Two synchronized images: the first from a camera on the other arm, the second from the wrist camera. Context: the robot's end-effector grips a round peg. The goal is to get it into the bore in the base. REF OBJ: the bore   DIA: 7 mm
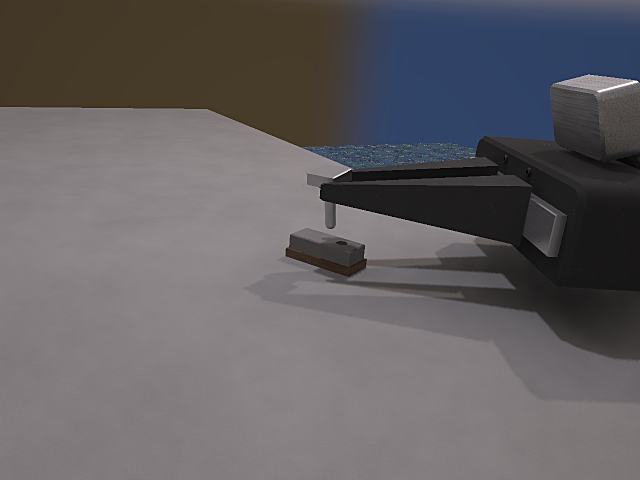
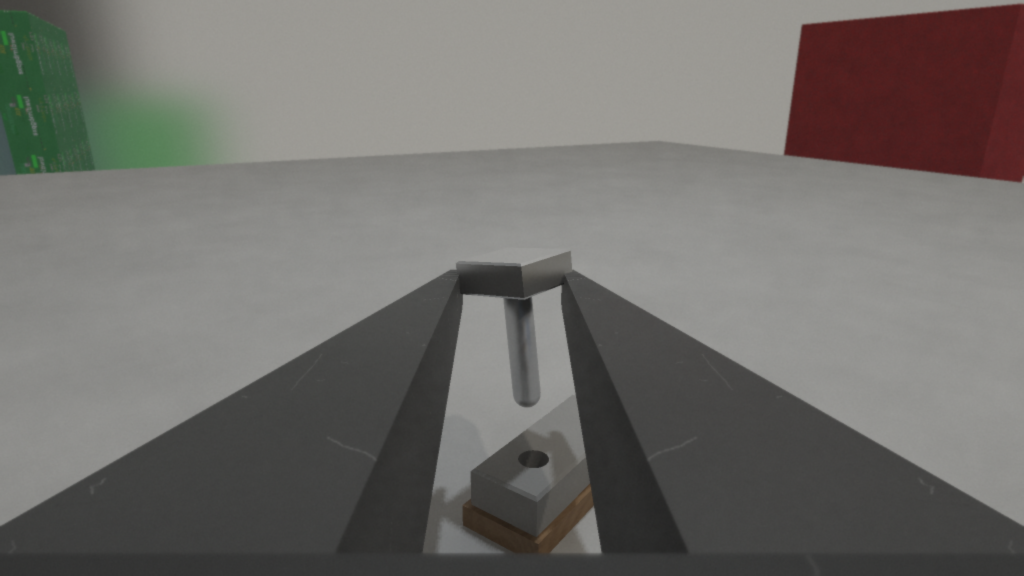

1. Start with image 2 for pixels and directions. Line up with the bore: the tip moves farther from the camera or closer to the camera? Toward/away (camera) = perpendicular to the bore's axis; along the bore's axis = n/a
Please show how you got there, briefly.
Image 2: tip at (528, 406), bore at (533, 459)
Image 1: tip at (330, 228), bore at (341, 243)
Let g be the gap along the axis, d the offset away from image 2's camera, and s the offset to the right in image 2
s ≈ -1.4 mm
In image 2 it looks 11.7 mm out along the axis: 0.83 g + 0.56 d = 11.7
In image 1 it looks -7.3 mm across the axis (right is positive): -1.0 d - 0.08 s = -7.3
Solving: g = 9.1 mm, d = 7.4 mm
So: closer

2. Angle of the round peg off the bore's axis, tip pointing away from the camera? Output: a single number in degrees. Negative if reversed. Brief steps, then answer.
Tip at (528, 406)
30 mm back along its center line: (515, 279)
If it were straight, that would be at (529, 283)
The difference has a component of 4.6 px farther from the camera
At about 1.4 px/mm, that's 4.6 / 1.4 = 3.3 mm
Its rear end leans asin(3.3 / 30) = 6° that way, so its tip points closer to the camera
So: -6

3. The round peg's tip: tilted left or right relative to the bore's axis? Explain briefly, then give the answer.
Tip at (528, 406)
30 mm back along its center line: (515, 279)
If it were straight, that would be at (529, 283)
The difference has a component of 13.5 px left
At about 4.57 px/mm, that's 13.5 / 4.57 = 3.0 mm
Its rear end leans asin(3.0 / 30) = 6° that way, so its tip points right
So: right
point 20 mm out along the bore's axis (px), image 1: (345, 211)
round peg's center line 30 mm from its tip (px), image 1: (329, 180)
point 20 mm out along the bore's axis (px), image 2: (534, 378)
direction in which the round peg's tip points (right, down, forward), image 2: [0.09, 0.97, 0.21]
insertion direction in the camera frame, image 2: [0.00, 0.95, 0.32]
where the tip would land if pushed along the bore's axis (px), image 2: (527, 440)
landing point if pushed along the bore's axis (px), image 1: (329, 243)
